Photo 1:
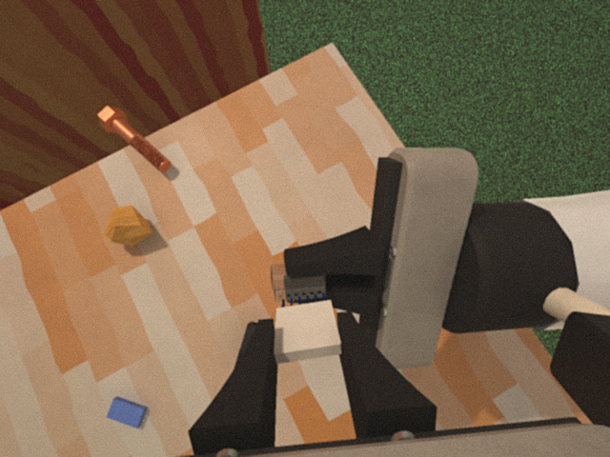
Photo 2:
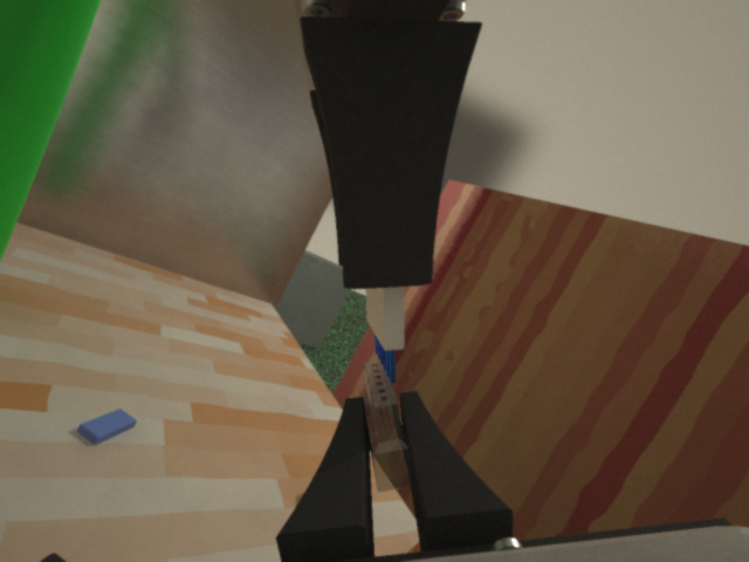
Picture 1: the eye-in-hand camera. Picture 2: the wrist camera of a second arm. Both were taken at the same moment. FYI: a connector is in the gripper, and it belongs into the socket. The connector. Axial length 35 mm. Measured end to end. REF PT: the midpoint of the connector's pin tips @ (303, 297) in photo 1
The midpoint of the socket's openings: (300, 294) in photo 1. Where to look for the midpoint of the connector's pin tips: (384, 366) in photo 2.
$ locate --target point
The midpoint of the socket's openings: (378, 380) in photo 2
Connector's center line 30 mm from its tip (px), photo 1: (307, 343)
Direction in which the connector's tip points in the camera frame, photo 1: [-0.05, -0.32, 0.95]
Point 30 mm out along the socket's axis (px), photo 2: (366, 268)
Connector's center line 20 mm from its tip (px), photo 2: (382, 290)
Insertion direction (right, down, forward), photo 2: [0.10, 0.96, 0.25]
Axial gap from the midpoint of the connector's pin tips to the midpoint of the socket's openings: 4.3 mm
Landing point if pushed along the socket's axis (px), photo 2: (385, 381)
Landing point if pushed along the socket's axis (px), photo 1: (302, 291)

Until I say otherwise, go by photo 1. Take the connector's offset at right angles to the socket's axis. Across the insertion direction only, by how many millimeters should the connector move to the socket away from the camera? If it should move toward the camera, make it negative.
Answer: +1.7 mm

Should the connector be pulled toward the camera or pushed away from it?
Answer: pushed

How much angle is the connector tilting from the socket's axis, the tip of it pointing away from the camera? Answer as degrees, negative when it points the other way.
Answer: +5

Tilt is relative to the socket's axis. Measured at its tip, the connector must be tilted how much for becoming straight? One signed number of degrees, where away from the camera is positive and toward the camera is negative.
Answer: -5°

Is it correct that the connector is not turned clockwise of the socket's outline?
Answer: Yes

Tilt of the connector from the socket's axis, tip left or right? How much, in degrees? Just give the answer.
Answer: Right, 1°

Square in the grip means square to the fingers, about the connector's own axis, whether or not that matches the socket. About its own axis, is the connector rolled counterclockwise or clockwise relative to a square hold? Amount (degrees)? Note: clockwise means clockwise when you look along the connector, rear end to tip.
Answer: Counterclockwise, 4°
